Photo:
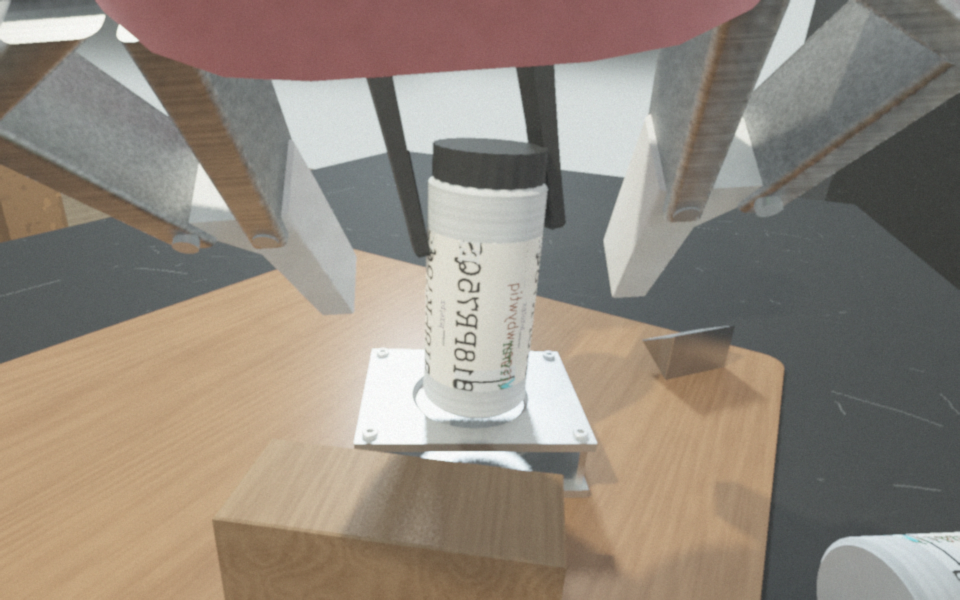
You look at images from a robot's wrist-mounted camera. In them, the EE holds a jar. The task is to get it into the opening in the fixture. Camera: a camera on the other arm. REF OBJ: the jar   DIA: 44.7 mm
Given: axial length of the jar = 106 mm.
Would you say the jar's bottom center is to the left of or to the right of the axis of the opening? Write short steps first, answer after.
Bottom at [474, 391], opening at [470, 393]
Gap along the axis ≈ 1.5 mm
Pushed straight in, it lands at [473, 394]
Its miss has a component of 3.5 px to the right
Scale that way ≈ 2.26 px/mm
Offset = 3.5 / 2.26 = 1.5 mm
=> Right
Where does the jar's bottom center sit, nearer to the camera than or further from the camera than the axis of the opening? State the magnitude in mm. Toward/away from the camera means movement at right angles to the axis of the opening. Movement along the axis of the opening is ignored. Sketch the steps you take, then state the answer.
Bottom at [474, 391], opening at [470, 393]
Gap along the axis ≈ 1.5 mm
Pushed straight in, it lands at [473, 394]
Its miss has a component of 0.9 px nearer to the camera
Scale that way ≈ 1.22 px/mm
Offset = 0.9 / 1.22 = 0.7 mm
=> Nearer, 0.7 mm
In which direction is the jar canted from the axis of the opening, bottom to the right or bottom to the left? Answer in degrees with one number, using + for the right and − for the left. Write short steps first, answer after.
Bottom at [474, 391]
50 mm back along its center line: [481, 286]
If it were straight, that would be at [481, 286]
The difference has a component of 0.1 px to the left
At about 2.46 px/mm, that's 0.1 / 2.46 = 0.0 mm
Its top leans asin(0.0 / 50) = 0° that way
=> 0
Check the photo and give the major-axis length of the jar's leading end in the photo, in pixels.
92 px
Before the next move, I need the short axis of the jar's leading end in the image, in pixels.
49 px
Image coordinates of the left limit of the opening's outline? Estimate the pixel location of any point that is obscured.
[416, 390]
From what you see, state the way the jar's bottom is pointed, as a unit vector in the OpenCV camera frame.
[-0.06, 0.92, 0.39]
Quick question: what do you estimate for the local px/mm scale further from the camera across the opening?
1.2
